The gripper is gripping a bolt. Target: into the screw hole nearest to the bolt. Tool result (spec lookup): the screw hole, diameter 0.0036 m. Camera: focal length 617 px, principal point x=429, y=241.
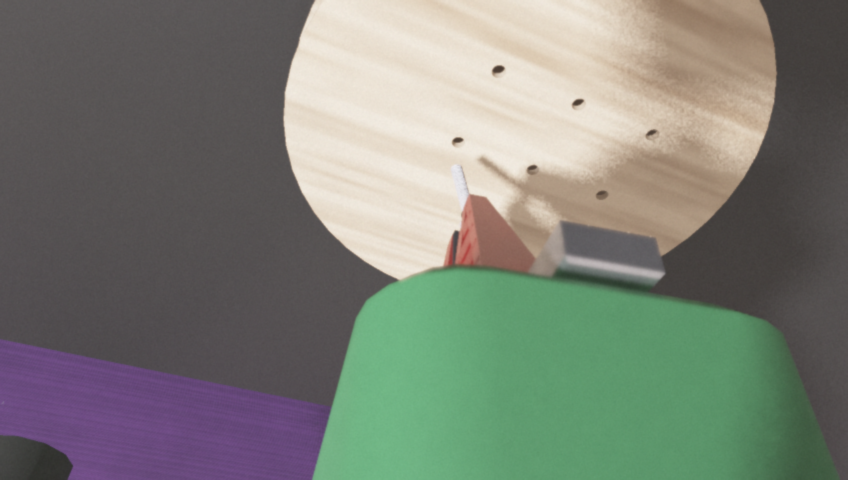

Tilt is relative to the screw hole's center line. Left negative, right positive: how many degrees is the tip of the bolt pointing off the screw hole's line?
-9°
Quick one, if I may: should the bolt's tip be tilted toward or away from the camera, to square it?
Away
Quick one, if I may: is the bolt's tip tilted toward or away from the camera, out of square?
Toward
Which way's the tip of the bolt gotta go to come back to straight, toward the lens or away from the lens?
Away
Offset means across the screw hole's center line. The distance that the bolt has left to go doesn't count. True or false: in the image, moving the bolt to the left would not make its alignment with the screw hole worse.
False
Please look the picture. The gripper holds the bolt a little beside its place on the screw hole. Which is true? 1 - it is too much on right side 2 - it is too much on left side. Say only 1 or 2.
2
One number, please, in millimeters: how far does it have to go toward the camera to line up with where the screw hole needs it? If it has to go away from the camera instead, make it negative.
-2.0 mm
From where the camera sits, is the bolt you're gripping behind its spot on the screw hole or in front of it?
In front
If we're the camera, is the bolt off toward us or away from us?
toward us
